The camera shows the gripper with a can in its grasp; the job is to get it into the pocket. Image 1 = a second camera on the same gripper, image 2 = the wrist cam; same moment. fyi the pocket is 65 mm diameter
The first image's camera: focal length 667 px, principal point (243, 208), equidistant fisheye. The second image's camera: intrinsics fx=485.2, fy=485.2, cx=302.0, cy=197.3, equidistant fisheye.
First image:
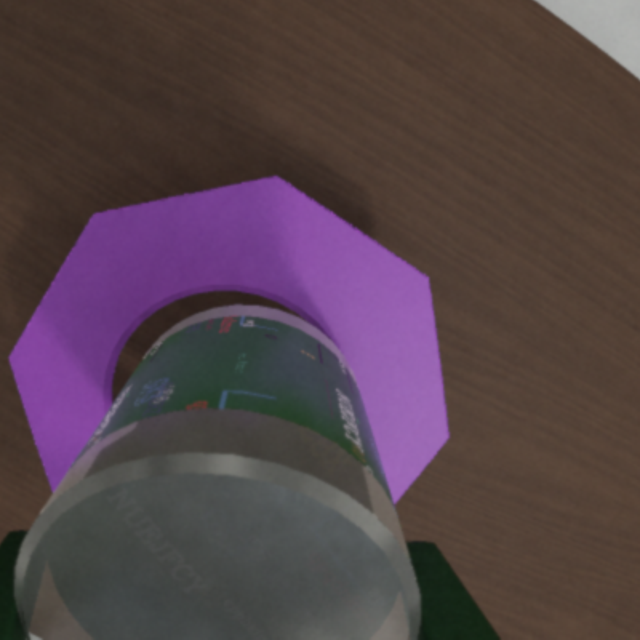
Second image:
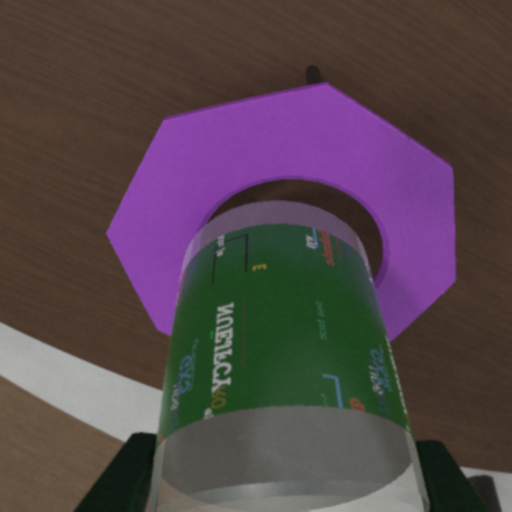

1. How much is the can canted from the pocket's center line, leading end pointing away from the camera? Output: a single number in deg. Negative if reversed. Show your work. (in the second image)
If it were straight, the can would be seen about 41° from end-on
It's seen about 43° from end-on
Its tail end leans 43 - 41 = 2° away from the camera, so its leading end points towards the camera
Final answer: -2

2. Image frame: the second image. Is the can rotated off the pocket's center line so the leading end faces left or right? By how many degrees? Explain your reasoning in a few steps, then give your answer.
Leading end at (275, 273)
50 mm back along its center line: (281, 399)
If it were straight, that would be at (272, 396)
The difference has a component of 8.9 px right
At about 3.8 px/mm, that's 8.9 / 3.8 = 2.3 mm
Its tail end leans asin(2.3 / 50) = 3° that way, so its leading end points left
Final answer: 3° left

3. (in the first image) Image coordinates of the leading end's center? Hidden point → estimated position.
(245, 415)

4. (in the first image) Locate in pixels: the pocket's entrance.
(225, 404)

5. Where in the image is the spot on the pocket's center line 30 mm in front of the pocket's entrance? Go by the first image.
(220, 455)

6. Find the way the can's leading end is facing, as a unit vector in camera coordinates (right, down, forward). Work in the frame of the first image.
[0.06, -0.09, 0.99]

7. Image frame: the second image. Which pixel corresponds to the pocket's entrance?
(291, 262)

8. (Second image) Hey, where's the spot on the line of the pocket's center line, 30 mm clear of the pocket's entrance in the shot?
(292, 325)

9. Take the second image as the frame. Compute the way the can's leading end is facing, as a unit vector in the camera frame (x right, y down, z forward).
[-0.07, -0.55, 0.83]

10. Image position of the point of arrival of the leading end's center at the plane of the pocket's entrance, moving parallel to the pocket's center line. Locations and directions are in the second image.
(275, 261)

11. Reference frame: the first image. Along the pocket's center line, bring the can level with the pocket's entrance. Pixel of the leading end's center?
(245, 405)

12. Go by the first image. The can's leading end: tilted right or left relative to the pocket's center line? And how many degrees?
3° right

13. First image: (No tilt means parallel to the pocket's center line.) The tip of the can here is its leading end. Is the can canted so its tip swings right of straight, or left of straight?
Right
